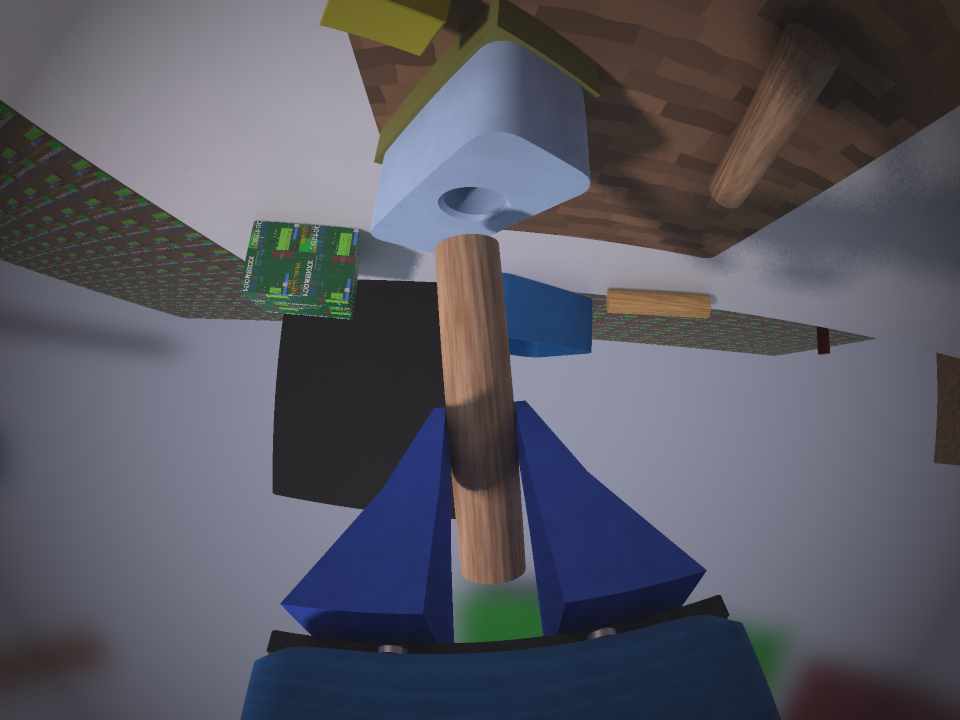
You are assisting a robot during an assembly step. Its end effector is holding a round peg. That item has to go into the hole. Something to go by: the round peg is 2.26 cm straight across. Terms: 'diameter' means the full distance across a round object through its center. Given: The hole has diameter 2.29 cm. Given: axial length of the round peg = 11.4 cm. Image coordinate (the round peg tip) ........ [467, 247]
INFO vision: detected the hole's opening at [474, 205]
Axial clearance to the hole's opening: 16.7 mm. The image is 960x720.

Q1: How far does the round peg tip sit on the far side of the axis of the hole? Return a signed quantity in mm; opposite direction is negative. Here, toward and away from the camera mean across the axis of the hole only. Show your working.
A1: Tip at [467, 247], hole at [474, 205]
Gap along the axis ≈ 16.7 mm
Pushed straight in, it lands at [470, 205]
Its miss has a component of 0.8 px farther from the camera
Scale that way ≈ 1.25 px/mm
Offset = 0.8 / 1.25 = 0.6 mm
So: 0.6

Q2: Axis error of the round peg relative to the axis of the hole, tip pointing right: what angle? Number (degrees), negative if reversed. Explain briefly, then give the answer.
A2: Tip at [467, 247]
50 mm back along its center line: [478, 389]
If it were straight, that would be at [456, 389]
The difference has a component of 21.8 px right
At about 3.02 px/mm, that's 21.8 / 3.02 = 7.2 mm
Its tail end leans asin(7.2 / 50) = 8° that way, so its tip points left
So: -8
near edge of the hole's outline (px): [475, 189]
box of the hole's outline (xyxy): [443, 189, 505, 218]
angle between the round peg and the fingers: 56 deg
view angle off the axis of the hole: 62 deg
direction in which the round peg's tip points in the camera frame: [-0.08, -0.99, 0.09]
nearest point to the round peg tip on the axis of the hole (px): [471, 246]
